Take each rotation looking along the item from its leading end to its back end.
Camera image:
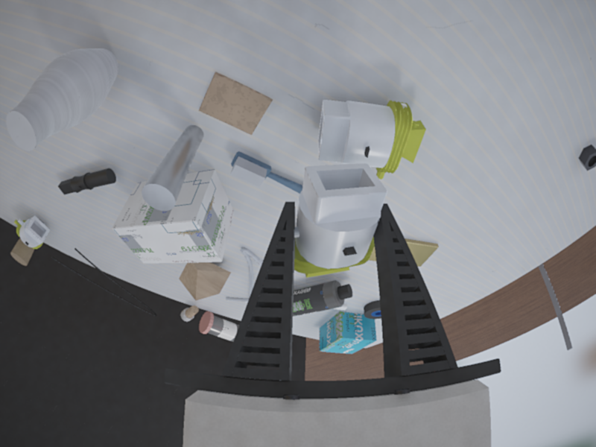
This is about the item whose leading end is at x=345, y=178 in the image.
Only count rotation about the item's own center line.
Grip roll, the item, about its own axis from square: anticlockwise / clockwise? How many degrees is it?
Anticlockwise, 14.5°
